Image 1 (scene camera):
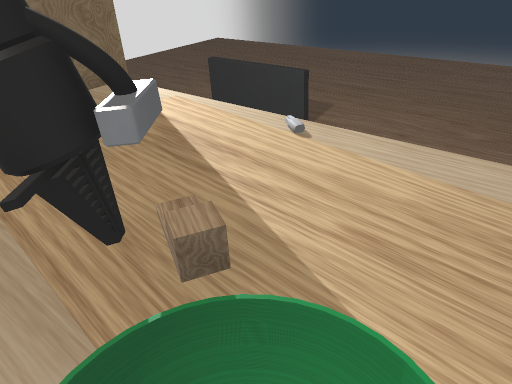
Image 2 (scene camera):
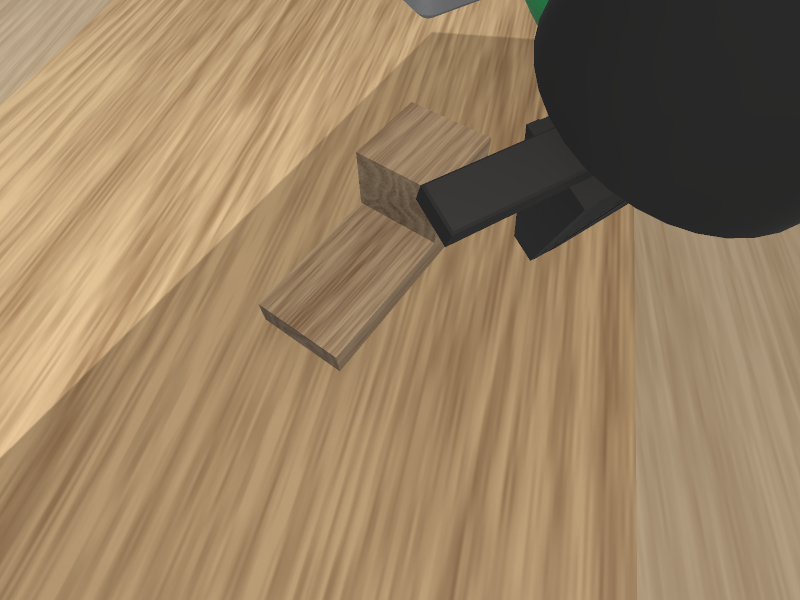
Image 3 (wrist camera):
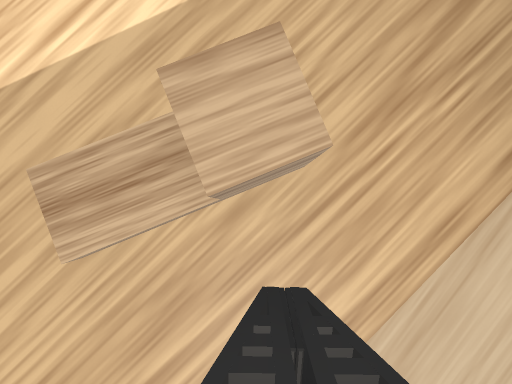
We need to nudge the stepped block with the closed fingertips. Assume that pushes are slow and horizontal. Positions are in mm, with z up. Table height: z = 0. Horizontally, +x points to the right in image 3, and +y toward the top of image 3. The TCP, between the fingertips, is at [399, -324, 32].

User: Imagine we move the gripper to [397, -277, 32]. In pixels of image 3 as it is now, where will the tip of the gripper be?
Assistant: [275, 142]

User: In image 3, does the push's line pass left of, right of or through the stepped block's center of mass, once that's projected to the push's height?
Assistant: Right of it

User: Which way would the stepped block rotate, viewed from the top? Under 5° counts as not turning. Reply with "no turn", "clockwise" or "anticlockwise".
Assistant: anticlockwise

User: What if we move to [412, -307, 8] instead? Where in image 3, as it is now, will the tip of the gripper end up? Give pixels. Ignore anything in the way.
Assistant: [309, 233]

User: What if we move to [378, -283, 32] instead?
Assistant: [210, 160]
